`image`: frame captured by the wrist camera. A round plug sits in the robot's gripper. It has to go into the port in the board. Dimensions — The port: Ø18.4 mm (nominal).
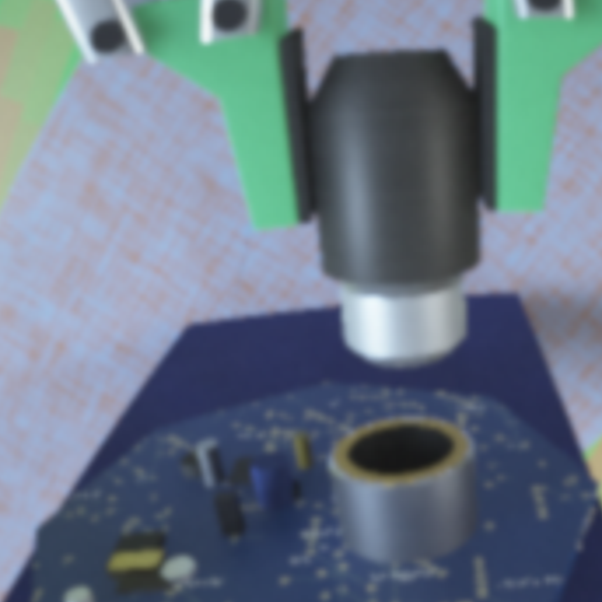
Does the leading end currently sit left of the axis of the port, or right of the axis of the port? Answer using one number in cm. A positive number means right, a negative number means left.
0.25
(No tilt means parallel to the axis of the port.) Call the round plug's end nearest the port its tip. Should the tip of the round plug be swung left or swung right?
It should be swung right.
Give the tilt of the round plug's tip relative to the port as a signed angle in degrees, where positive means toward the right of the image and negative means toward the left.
-2°
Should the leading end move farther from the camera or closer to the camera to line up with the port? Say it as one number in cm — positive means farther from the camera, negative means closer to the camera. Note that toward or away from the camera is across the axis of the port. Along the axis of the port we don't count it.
0.64
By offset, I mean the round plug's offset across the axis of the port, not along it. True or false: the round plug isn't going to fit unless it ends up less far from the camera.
False
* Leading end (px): (406, 349)
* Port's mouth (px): (400, 448)
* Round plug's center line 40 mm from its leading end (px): (390, 80)
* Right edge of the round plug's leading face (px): (447, 346)
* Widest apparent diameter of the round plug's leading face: 83 px
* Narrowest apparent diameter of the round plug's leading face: 32 px
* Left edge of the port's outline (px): (347, 454)
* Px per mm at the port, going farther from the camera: 2.8
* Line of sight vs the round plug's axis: 67 deg
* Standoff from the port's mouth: 2.01 cm
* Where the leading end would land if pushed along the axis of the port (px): (417, 465)
